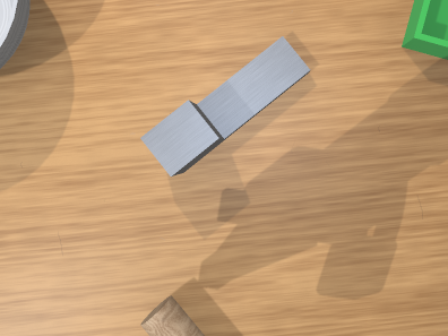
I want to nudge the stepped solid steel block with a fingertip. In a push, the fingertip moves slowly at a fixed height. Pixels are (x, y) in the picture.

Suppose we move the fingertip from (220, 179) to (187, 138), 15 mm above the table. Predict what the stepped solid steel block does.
It slides, and turns clockwise by about 25° (seen from above).
